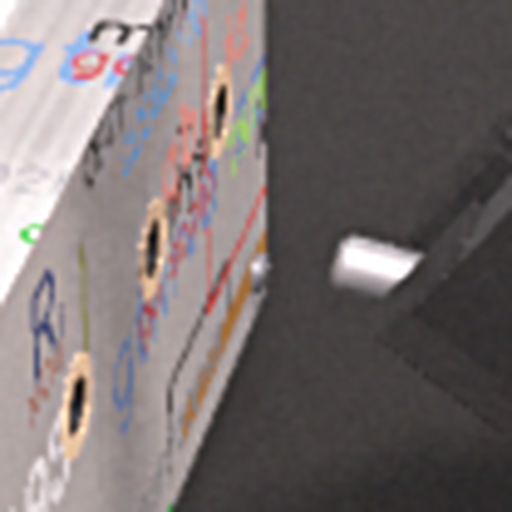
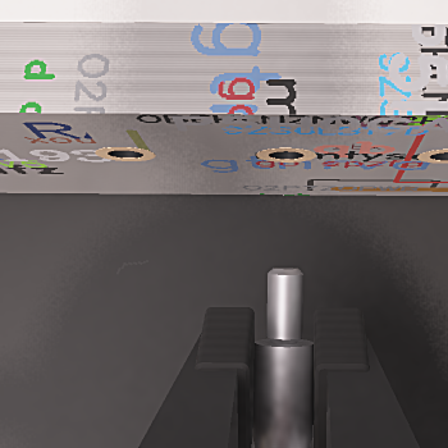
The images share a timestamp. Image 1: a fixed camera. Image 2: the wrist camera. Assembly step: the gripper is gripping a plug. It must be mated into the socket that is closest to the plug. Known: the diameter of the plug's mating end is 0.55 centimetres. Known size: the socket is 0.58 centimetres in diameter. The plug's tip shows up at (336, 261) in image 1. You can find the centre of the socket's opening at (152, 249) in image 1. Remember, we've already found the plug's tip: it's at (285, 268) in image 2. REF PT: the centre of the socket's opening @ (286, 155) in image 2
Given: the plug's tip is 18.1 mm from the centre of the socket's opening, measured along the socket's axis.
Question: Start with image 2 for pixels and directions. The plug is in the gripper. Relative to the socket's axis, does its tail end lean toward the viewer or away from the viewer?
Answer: away
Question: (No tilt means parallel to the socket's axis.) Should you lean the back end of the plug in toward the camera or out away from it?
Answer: toward
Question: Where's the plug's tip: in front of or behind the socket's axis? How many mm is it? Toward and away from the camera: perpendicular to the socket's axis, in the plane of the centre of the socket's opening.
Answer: 1 mm in front
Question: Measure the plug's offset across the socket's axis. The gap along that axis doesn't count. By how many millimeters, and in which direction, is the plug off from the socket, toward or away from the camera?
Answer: 1 mm toward the camera
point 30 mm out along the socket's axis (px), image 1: (459, 287)
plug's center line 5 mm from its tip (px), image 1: (387, 275)
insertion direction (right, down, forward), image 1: [-0.97, -0.11, 0.20]
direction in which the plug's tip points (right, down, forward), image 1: [-0.96, -0.26, 0.12]
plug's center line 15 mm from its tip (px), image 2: (283, 370)
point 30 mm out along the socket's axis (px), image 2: (284, 349)
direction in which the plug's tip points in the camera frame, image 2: [0.02, -0.98, 0.17]
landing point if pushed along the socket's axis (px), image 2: (286, 153)
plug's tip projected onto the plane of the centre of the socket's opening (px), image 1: (152, 239)
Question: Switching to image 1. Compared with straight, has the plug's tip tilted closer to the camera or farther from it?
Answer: Closer to the camera.
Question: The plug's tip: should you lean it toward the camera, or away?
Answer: away
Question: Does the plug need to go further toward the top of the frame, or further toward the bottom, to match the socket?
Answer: Further toward the bottom
